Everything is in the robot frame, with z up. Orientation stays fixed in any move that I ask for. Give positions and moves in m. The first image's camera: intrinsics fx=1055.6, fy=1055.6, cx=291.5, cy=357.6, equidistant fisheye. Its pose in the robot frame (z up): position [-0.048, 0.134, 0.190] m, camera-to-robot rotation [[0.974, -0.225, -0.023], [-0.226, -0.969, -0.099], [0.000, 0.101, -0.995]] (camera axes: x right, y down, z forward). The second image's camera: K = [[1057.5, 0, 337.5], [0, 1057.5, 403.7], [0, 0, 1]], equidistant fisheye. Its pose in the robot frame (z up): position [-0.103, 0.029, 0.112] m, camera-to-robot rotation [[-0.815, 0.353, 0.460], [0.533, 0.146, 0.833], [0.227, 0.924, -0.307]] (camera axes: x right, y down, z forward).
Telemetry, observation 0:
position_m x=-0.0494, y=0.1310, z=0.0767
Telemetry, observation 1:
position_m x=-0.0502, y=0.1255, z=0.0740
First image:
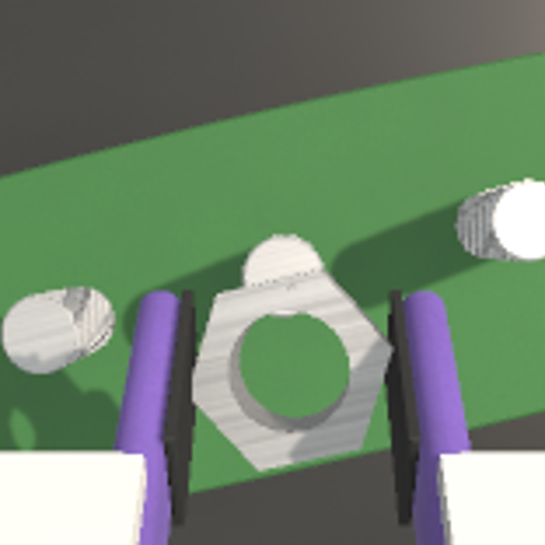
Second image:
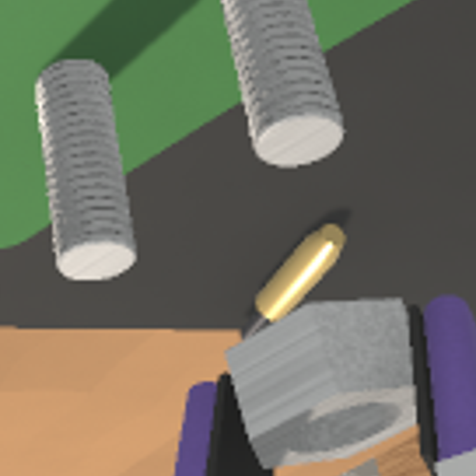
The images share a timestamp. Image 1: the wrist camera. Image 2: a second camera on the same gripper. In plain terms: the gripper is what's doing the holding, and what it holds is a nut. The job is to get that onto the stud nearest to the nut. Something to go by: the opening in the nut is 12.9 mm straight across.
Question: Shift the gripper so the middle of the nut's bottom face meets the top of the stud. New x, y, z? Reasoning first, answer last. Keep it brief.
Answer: Now at x=-0.0502, y=0.1255, z=0.0740
Move by x=0.0005, y=0.0091, z=-0.0305
x: -0.0502 + 0.0005 = -0.0497
y: 0.1255 + 0.0091 = 0.1346
z: 0.0740 - 0.0305 = 0.0435
So: x=-0.0497, y=0.1346, z=0.0435
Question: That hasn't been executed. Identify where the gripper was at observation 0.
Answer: x=-0.0494, y=0.1310, z=0.0767
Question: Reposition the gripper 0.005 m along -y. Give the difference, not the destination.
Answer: x=0.0000, y=-0.0050, z=0.0000
